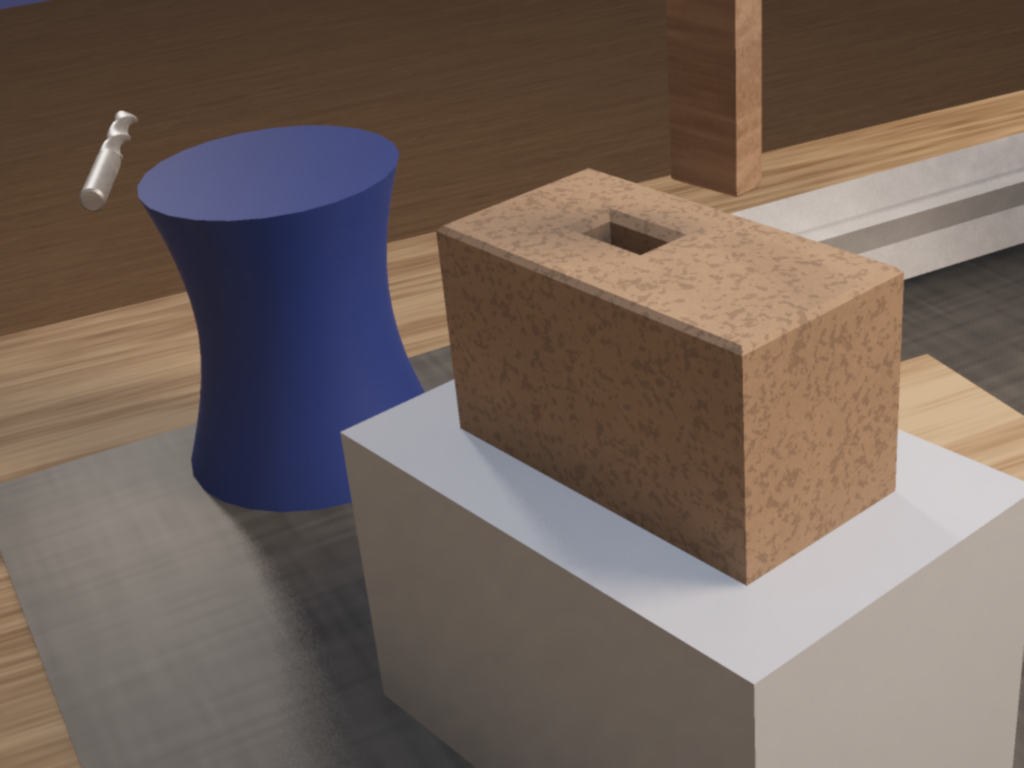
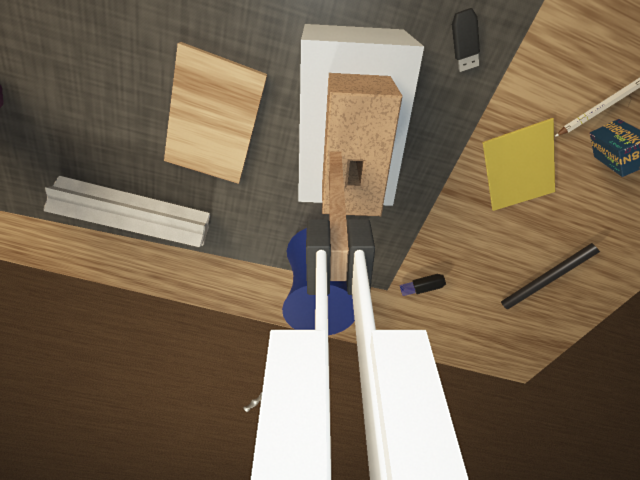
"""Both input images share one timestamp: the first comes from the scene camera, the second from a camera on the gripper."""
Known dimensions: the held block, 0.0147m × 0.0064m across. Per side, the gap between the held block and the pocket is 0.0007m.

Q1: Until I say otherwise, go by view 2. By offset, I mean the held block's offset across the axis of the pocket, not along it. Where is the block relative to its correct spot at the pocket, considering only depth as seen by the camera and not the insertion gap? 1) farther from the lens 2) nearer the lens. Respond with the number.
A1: 2
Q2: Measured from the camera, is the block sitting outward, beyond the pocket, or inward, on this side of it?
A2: Inward
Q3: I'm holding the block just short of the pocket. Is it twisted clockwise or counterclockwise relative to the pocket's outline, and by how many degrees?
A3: Counterclockwise, 3 degrees.
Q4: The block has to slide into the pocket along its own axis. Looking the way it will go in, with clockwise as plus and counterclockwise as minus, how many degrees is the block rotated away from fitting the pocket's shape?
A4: -3°
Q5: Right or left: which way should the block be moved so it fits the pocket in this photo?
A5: right
